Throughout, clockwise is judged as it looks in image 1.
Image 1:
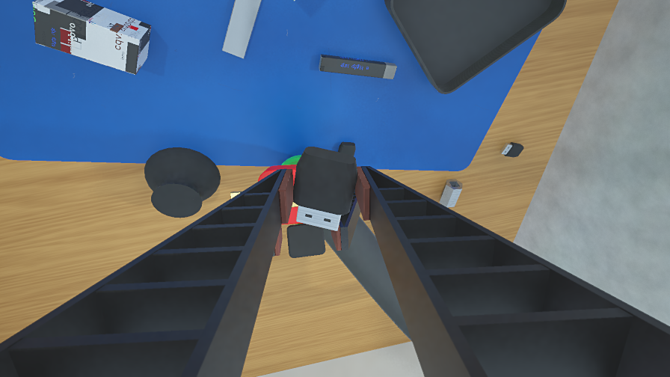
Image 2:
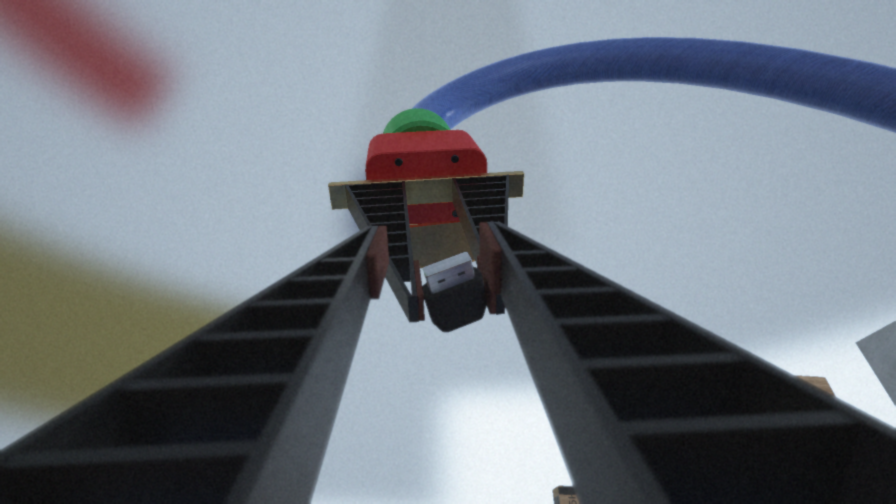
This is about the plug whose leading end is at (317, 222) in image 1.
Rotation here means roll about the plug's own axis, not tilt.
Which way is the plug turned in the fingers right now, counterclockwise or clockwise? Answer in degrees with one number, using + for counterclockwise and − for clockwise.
-11.6
